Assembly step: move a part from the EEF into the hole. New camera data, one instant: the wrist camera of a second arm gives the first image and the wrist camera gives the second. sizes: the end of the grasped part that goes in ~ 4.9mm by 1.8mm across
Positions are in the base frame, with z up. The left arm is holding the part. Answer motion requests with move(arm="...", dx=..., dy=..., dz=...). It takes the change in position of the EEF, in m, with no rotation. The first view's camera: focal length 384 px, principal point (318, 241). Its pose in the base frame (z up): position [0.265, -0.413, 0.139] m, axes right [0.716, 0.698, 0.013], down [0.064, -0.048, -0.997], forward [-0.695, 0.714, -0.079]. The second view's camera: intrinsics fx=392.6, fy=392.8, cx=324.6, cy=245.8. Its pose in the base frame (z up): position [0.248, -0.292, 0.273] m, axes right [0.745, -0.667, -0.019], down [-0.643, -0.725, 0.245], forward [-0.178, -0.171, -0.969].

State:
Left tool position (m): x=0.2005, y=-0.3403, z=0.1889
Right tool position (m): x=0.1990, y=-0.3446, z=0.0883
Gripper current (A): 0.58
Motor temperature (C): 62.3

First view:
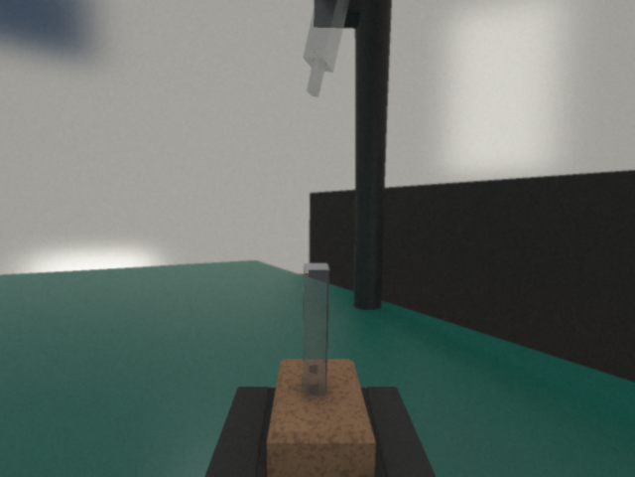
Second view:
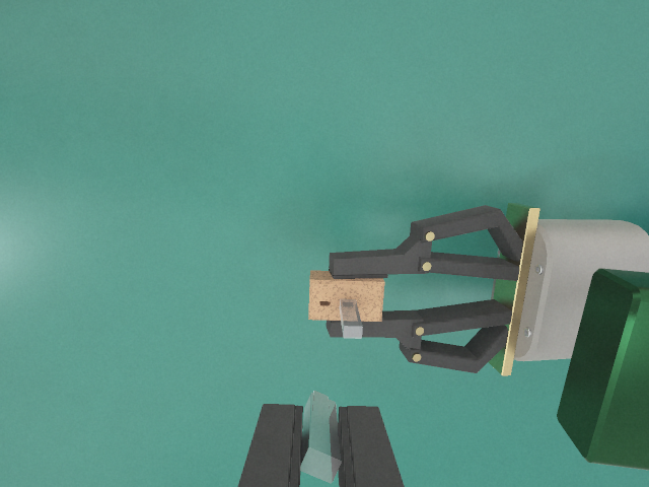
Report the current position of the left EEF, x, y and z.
x=0.2005, y=-0.3403, z=0.1889
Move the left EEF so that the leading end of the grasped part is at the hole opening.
move(arm="left", dx=0.0009, dy=0.0007, dz=-0.0699)
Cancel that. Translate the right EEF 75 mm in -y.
move(arm="right", dx=0.0000, dy=-0.0750, dz=0.0000)
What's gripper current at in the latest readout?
0.58 A
